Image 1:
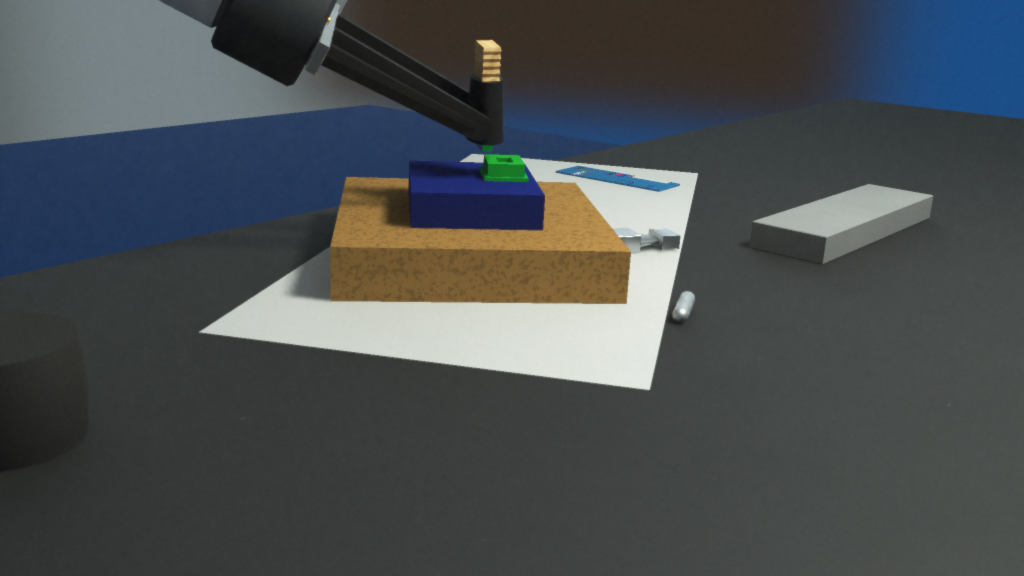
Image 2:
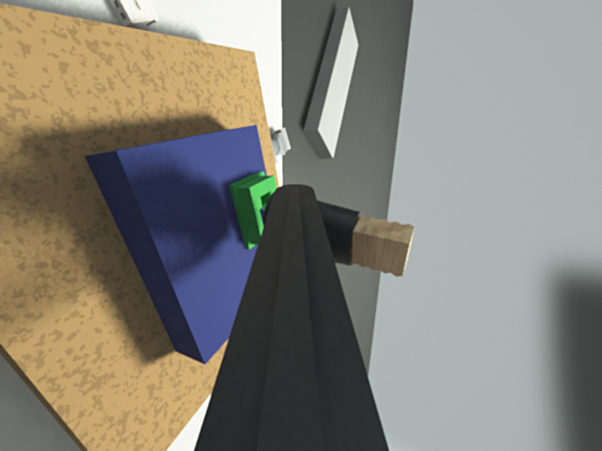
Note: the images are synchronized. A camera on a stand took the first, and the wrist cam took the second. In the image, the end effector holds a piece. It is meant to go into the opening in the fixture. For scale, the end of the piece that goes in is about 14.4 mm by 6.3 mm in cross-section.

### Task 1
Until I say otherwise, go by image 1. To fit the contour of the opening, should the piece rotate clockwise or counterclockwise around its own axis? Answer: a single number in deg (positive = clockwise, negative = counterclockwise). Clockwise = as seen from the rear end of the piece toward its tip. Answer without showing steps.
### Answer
12.1

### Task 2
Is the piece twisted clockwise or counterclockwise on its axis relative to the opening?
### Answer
Counterclockwise

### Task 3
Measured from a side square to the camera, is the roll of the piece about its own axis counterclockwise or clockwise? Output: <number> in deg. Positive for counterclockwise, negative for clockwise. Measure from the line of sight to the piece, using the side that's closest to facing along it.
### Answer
17.2

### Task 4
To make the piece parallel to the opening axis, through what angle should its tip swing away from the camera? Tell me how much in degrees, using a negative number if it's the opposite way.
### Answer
-9.6

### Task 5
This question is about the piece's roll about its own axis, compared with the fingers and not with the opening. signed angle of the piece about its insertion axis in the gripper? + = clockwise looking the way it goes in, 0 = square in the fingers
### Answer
-12.1°

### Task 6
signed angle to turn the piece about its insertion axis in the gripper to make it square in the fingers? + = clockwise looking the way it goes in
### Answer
+12.1°

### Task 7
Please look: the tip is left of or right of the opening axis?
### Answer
Left

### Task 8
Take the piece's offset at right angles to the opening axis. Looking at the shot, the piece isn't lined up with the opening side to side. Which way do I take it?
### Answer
Right
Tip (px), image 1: [483, 147]
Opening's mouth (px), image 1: [504, 159]
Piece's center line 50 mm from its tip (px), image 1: [487, 63]
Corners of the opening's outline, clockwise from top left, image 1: [495, 156], [509, 157], [512, 162], [498, 161]
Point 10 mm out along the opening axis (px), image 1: [504, 142]
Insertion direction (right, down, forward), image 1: [-0.05, 0.95, 0.30]
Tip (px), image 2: [265, 218]
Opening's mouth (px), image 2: [268, 209]
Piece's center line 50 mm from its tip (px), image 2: [376, 244]
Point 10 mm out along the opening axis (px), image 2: [285, 210]
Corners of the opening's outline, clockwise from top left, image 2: [260, 197], [270, 191], [276, 221], [267, 227]
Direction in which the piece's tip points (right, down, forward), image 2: [-0.88, -0.21, 0.42]
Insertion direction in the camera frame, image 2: [-0.87, -0.06, 0.48]
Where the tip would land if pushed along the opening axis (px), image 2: [254, 217]
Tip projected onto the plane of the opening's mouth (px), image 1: [483, 158]

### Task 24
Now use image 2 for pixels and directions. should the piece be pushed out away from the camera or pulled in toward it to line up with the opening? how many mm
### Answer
pushed out away from the camera, 12 mm

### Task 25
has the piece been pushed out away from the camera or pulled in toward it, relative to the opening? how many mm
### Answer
pulled in toward the camera, 12 mm
